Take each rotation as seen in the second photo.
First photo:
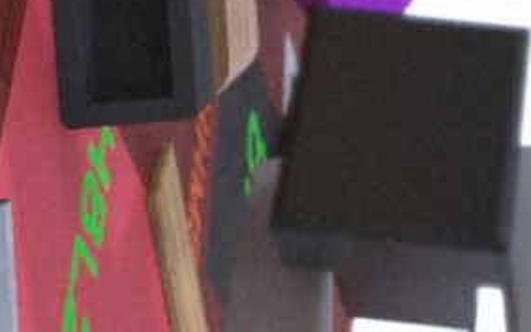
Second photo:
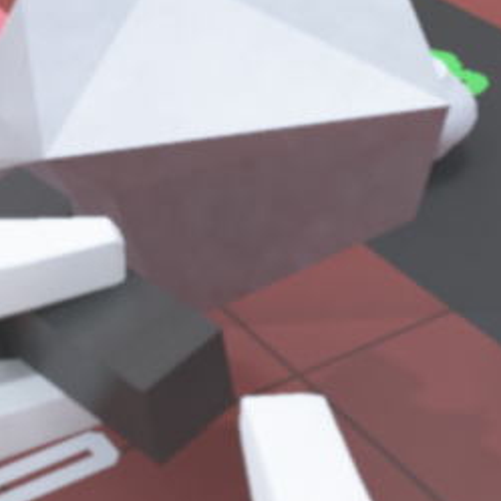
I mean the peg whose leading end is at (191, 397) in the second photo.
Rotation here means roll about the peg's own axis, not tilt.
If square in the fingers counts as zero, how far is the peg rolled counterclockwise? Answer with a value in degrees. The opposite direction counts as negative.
10
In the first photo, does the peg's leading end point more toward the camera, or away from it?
Away
